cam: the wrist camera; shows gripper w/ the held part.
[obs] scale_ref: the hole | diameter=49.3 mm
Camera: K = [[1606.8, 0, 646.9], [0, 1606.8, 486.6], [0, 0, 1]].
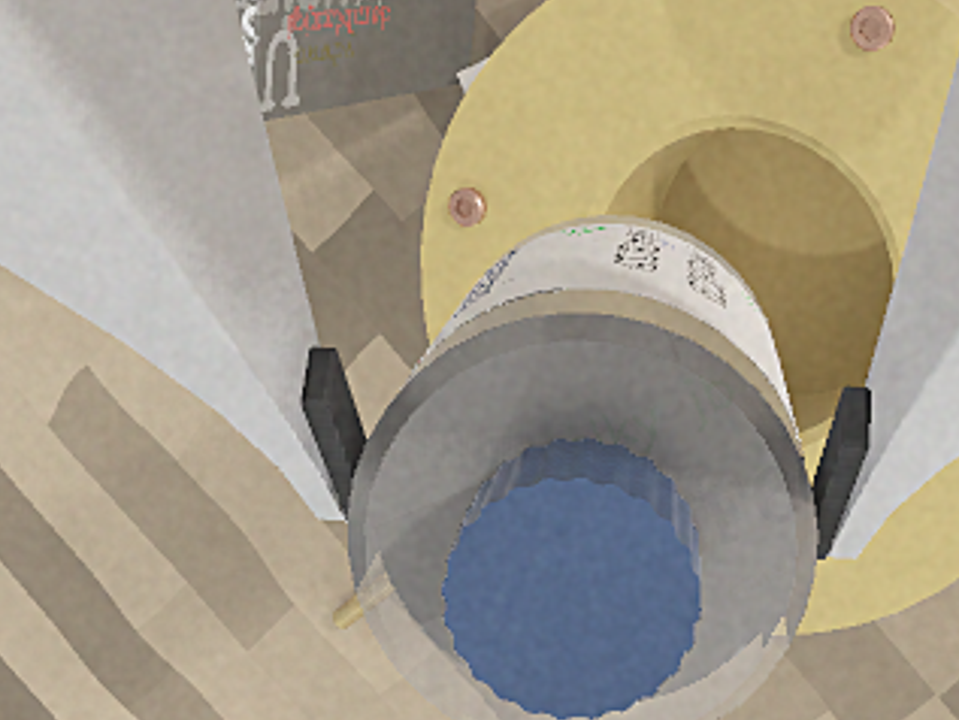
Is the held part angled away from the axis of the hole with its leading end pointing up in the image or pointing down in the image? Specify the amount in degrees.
down, 2 degrees
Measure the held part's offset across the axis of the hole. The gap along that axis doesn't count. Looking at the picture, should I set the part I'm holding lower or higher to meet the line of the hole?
higher
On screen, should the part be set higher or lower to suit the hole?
higher
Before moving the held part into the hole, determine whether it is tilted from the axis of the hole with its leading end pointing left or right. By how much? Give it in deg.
left, 20 degrees
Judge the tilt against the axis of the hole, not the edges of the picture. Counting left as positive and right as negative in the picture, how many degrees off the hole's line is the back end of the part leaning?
-20°
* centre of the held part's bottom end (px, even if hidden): (612, 377)
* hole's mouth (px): (734, 291)
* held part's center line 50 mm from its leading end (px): (591, 492)
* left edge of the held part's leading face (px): (464, 374)
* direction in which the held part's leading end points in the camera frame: [0.02, -0.29, 0.96]
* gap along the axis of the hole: 47.1 mm
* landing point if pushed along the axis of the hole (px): (729, 301)
